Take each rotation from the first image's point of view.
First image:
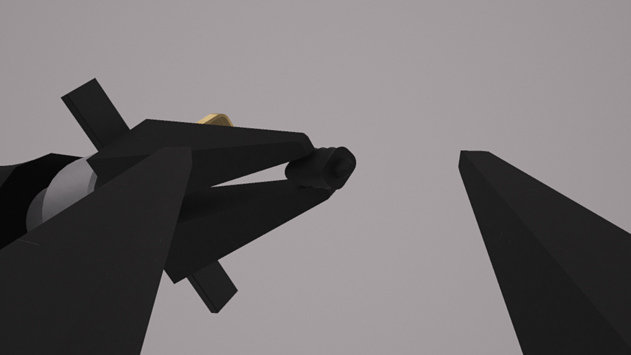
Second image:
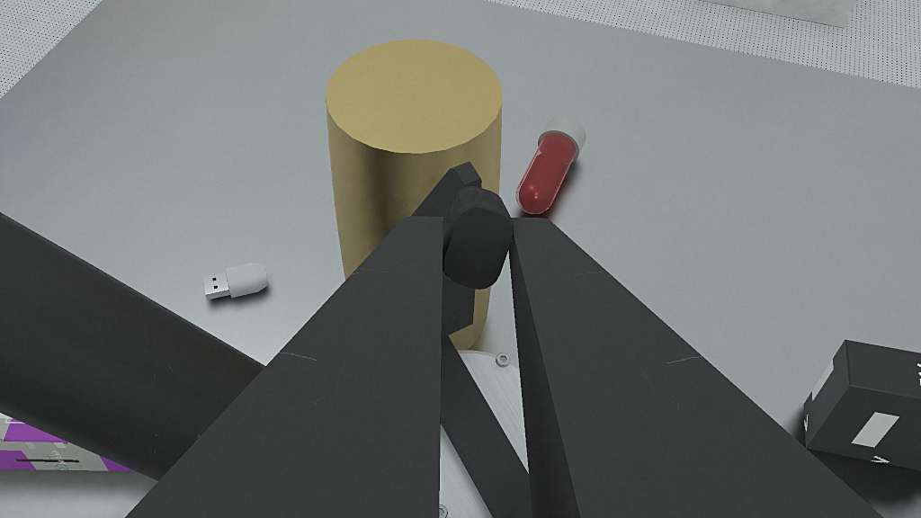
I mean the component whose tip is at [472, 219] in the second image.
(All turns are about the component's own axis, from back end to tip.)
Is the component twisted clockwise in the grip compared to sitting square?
no
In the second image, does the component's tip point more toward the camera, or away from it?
away
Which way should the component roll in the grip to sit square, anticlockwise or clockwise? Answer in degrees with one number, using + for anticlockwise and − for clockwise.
-17
